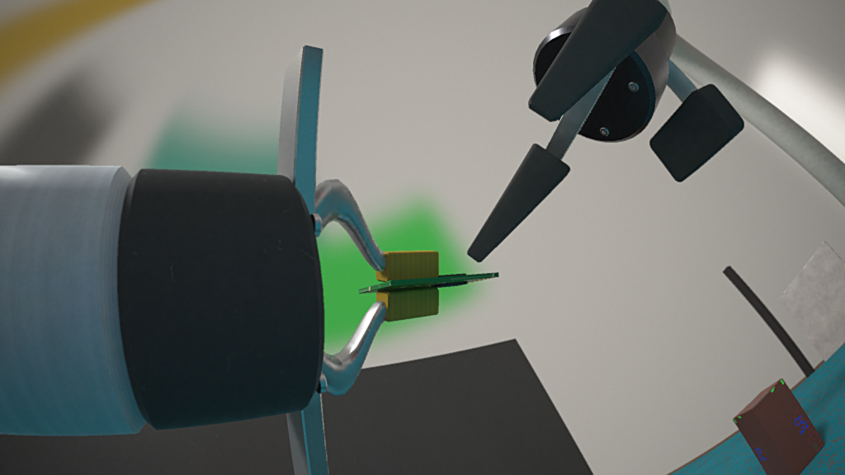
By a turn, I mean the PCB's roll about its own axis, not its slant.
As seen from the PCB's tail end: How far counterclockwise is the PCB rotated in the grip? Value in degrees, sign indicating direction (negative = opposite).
+13
